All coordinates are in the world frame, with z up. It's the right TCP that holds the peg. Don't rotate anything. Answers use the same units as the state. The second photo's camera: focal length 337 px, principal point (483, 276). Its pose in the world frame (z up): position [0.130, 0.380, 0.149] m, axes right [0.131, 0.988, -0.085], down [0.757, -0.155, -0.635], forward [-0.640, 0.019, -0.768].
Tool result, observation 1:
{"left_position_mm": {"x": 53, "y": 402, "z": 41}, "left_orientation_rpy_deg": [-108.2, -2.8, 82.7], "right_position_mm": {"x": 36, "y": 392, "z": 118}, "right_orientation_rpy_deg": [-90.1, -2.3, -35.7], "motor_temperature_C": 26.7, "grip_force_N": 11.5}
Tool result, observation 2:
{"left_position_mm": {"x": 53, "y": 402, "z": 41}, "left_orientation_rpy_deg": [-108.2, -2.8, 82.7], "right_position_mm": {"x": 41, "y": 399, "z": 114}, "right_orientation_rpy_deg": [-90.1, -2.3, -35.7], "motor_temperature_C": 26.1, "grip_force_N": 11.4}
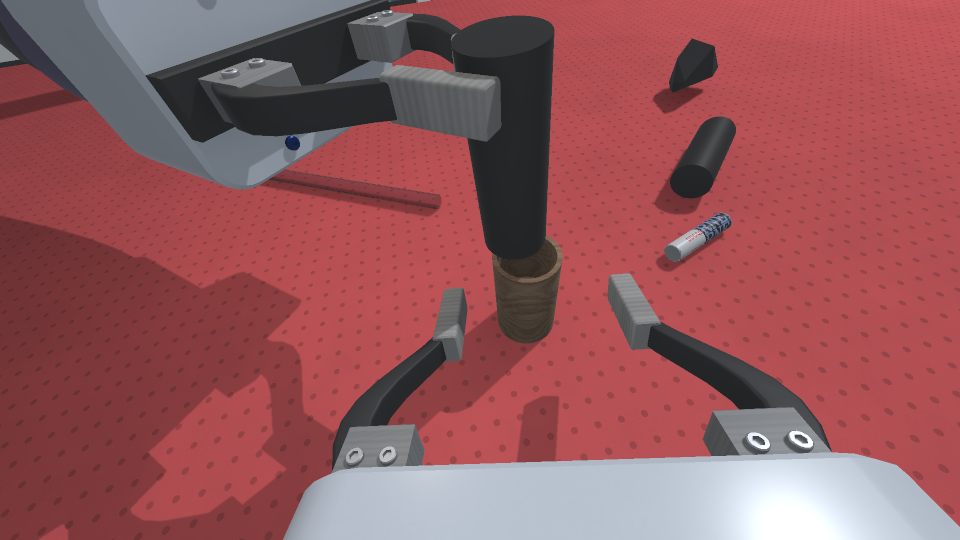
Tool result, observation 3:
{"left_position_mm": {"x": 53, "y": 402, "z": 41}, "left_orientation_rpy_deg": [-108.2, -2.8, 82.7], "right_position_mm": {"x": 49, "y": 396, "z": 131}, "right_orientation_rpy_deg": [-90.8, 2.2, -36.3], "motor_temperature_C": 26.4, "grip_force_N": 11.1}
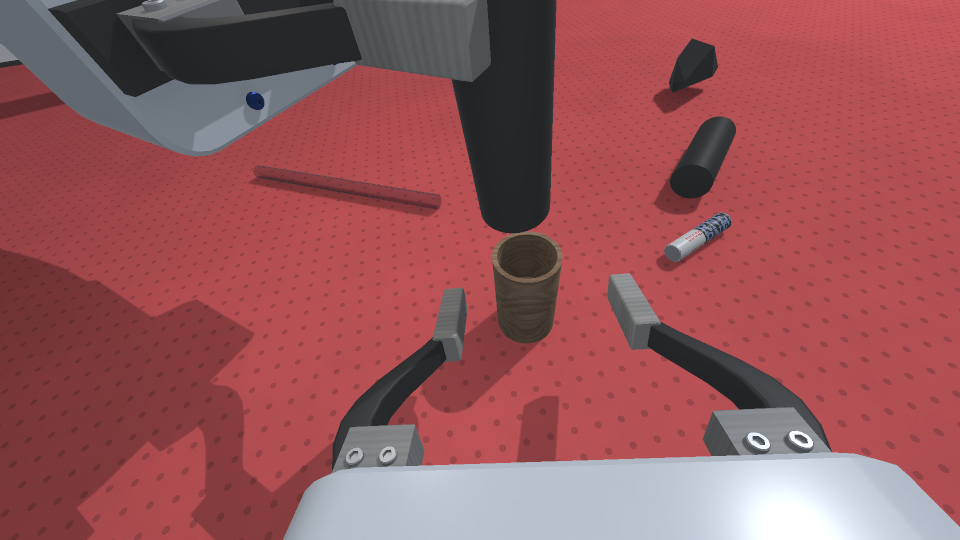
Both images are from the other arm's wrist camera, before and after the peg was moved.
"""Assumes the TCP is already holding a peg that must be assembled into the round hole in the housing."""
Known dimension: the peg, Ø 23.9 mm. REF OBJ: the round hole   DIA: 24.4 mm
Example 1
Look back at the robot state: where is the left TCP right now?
{"x": 53, "y": 402, "z": 41}
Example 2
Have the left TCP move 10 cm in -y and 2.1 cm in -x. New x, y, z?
{"x": 32, "y": 302, "z": 41}
